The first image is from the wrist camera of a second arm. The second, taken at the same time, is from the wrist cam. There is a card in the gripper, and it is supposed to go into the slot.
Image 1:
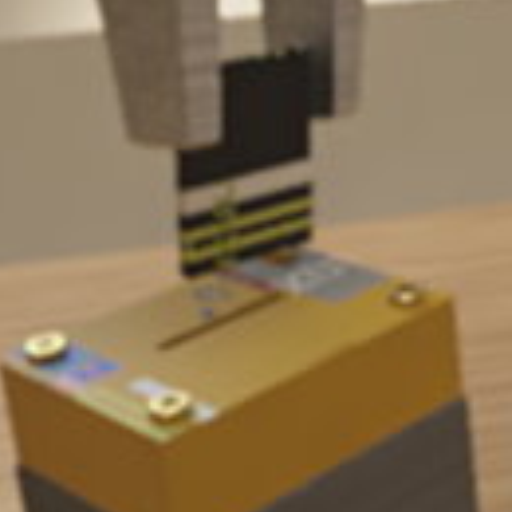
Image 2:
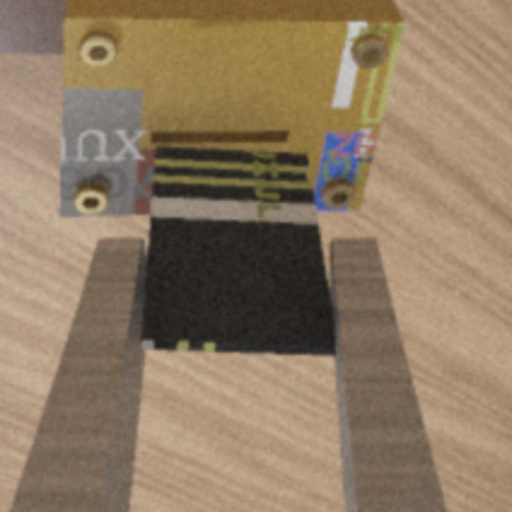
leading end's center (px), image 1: (249, 259)
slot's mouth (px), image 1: (223, 320)
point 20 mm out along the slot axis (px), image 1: (206, 204)
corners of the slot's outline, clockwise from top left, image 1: (153, 346), (278, 291), (288, 295), (163, 351)
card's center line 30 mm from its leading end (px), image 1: (242, 71)
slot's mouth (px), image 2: (220, 137)
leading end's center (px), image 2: (231, 154)
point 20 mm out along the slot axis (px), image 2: (233, 233)
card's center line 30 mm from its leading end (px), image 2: (238, 332)
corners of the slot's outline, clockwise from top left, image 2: (151, 131), (289, 130), (287, 142), (150, 143)
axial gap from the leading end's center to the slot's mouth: 12.6 mm
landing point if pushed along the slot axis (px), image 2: (222, 98)
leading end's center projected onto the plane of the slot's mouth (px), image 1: (259, 332)

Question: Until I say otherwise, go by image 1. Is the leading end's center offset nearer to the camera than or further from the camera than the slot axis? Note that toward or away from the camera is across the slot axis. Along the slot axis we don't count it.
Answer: nearer

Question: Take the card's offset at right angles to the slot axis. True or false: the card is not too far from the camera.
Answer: True

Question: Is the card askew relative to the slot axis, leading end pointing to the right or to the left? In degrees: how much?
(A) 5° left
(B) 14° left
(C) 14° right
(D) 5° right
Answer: A

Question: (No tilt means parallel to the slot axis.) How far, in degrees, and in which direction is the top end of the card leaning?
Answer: 5° to the right

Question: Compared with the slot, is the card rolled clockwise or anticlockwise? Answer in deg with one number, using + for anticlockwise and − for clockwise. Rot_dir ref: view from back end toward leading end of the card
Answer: 1

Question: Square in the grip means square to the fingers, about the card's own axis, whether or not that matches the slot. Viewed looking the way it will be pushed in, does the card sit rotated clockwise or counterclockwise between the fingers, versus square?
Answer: clockwise
